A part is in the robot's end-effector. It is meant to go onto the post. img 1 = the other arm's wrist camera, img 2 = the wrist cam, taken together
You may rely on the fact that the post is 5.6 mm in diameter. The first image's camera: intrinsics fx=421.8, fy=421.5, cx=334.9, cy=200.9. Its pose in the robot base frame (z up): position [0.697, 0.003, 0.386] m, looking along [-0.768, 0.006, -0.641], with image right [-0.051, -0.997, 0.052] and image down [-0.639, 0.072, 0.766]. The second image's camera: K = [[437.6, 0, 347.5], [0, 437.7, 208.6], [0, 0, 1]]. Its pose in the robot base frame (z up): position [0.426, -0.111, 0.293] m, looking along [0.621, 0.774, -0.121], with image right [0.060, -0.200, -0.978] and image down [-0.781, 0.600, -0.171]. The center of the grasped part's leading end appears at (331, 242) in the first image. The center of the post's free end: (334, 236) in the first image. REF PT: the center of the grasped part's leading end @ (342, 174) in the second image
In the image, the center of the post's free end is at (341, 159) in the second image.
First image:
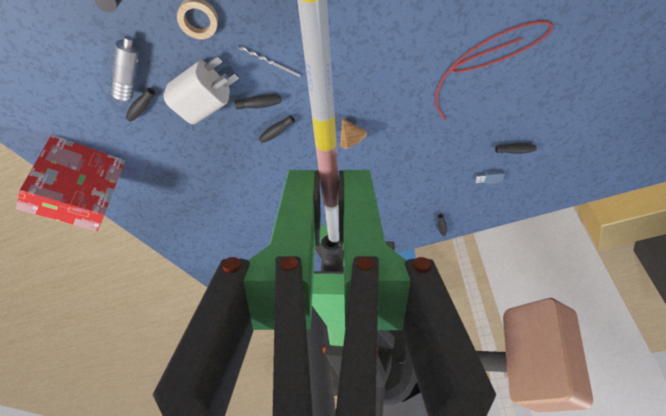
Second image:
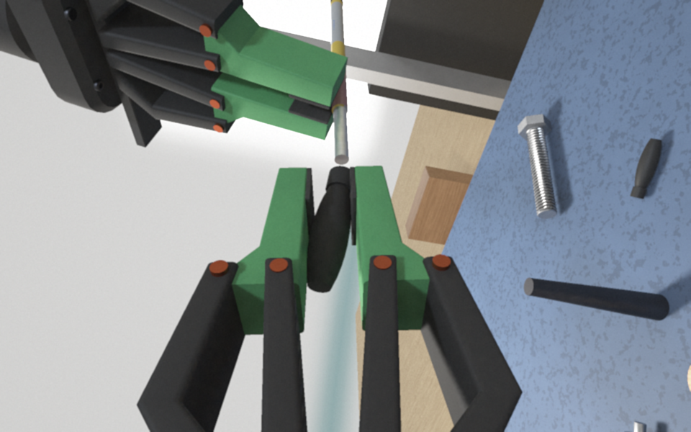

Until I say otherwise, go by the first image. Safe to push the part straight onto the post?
No. Swing the part's tail end 10 degrees away from the camera, pivoting on its leading end. Move the part 2 mm right. Then slide it straight on.
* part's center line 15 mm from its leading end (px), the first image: (332, 261)
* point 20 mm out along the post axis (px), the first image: (336, 256)
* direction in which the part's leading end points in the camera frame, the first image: [-0.03, -0.70, -0.72]
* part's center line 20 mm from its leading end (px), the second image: (333, 216)
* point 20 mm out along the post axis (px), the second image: (342, 201)
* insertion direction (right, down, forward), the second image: [-0.03, -0.79, 0.61]
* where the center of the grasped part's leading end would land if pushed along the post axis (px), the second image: (341, 163)
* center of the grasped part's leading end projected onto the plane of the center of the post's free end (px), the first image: (330, 235)
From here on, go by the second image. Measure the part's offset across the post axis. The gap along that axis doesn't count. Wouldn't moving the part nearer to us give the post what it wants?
Yes
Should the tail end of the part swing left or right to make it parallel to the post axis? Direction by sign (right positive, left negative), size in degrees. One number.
10
